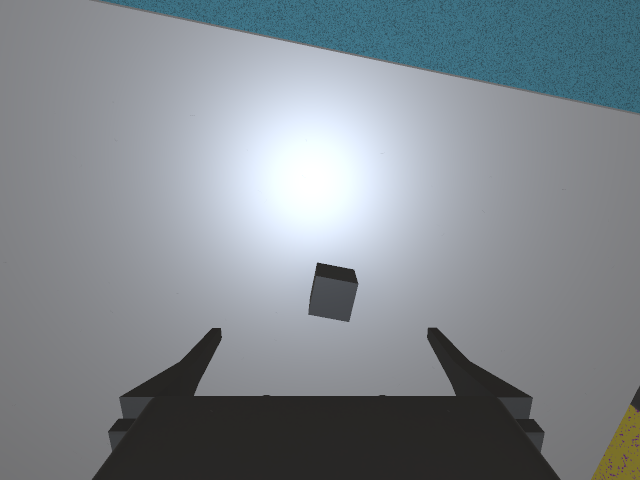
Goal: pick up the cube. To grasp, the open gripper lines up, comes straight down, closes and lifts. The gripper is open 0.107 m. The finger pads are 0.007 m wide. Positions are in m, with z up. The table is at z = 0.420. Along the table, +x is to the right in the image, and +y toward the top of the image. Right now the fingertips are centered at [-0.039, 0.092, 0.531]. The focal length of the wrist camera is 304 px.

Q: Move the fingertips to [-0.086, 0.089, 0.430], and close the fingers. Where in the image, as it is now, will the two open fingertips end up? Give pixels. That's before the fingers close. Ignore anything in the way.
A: [204, 271] and [330, 271]

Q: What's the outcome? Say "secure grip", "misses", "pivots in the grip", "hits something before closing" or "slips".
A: hits something before closing

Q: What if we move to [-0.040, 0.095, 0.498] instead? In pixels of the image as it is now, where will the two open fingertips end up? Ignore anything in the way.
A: [236, 300] and [408, 299]

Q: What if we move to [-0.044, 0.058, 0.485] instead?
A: [238, 341] and [393, 341]
